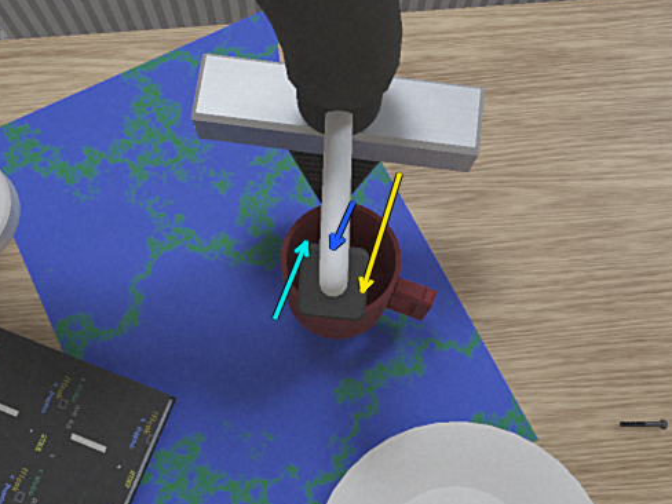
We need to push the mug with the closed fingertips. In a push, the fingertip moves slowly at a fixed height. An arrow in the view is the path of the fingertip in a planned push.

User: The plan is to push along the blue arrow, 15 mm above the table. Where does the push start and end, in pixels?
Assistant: From (352, 203) to (333, 247)

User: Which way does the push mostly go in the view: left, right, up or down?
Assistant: down

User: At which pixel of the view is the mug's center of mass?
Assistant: (346, 279)

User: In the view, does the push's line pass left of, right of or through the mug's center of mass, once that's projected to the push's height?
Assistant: Left of it

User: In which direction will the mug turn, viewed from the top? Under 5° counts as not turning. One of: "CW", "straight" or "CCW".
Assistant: CCW
